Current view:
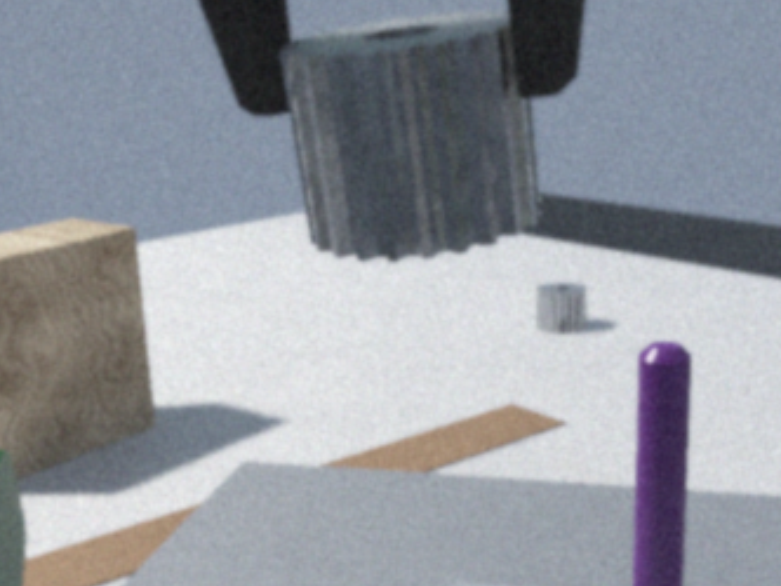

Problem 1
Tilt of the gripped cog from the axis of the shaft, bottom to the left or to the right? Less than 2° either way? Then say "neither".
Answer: right
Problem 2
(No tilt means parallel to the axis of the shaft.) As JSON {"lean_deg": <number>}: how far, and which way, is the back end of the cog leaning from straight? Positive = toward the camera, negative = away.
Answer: {"lean_deg": 6}
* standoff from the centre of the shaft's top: 20.0 mm
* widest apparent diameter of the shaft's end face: 32 px
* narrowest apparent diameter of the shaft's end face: 9 px
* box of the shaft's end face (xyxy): [649, 340, 681, 350]
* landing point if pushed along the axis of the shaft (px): (430, 426)
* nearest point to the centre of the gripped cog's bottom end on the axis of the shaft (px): (670, 173)
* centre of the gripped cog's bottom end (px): (424, 224)
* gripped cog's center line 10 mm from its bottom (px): (411, 117)
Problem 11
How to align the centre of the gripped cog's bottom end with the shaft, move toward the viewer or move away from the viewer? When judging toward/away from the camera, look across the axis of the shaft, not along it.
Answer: away
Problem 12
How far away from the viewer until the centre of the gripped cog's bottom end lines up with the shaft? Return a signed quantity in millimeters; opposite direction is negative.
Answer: +27.5
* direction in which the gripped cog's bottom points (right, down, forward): [0.13, 0.92, 0.38]
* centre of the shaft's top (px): (665, 345)
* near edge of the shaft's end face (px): (666, 350)
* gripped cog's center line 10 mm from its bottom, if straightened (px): (421, 114)
